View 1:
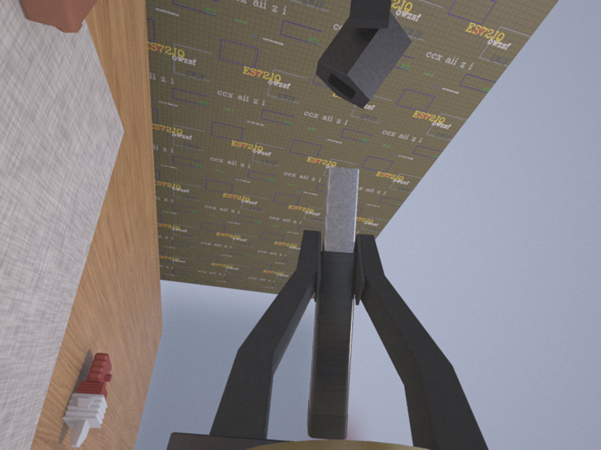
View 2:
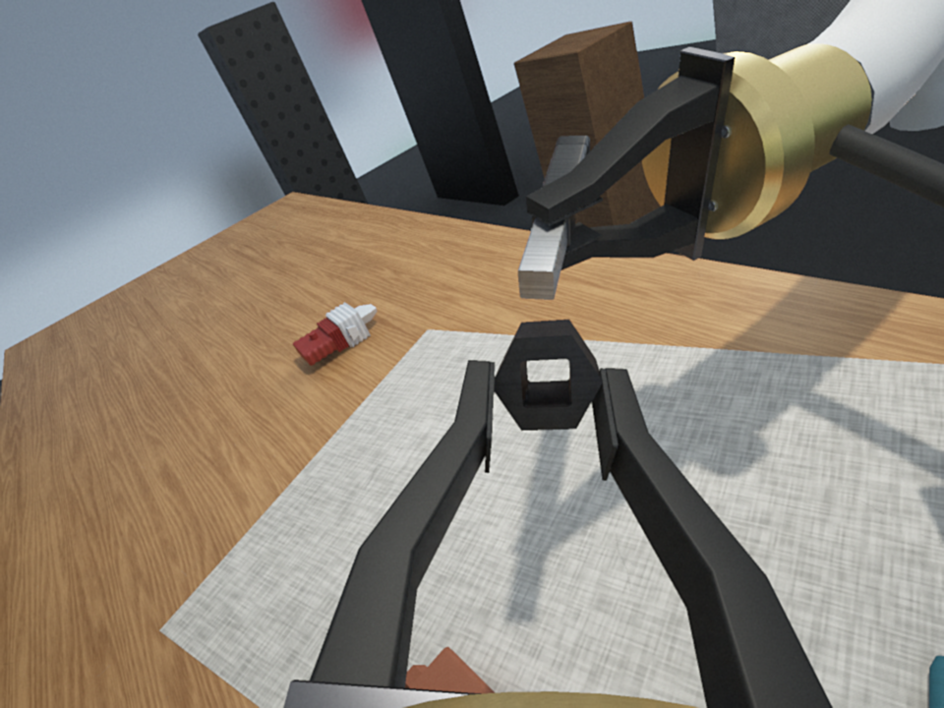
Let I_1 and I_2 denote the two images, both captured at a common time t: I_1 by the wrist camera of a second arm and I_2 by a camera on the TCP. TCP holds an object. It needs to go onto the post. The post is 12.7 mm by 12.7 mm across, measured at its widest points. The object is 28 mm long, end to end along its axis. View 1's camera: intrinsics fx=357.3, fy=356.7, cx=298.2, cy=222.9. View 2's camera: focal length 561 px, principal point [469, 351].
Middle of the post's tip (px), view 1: [342, 171]
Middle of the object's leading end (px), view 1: [341, 86]
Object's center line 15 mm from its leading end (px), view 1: [362, 56]
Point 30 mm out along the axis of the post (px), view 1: [346, 105]
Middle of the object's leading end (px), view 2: [547, 360]
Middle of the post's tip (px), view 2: [536, 285]
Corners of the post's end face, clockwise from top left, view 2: [517, 270], [553, 271], [554, 300], [519, 298]
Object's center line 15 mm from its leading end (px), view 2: [546, 372]
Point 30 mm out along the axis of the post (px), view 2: [520, 341]
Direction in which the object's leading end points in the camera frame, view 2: [0.15, -0.21, 0.97]
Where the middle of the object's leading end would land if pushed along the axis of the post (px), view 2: [562, 294]
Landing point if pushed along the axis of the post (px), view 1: [336, 165]

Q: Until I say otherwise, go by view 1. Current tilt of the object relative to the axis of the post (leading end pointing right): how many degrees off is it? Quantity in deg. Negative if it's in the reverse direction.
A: -32

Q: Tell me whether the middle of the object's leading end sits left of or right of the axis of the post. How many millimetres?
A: 3 mm left

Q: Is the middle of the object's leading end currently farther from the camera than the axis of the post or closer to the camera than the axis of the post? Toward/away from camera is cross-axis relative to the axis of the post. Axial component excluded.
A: Closer

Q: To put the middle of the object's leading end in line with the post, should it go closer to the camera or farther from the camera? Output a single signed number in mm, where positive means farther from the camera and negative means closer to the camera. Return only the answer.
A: +10

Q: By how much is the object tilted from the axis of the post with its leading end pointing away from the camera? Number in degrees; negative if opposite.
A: +6

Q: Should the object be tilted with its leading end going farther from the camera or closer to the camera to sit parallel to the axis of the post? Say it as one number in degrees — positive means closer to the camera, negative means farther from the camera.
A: +6

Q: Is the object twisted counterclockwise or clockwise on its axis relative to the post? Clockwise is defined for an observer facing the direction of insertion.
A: Counterclockwise

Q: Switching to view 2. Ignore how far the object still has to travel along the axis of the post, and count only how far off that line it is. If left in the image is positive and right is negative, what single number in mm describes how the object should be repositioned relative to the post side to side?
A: +10 mm

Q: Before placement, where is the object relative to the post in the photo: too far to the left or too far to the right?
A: It's too far to the right.
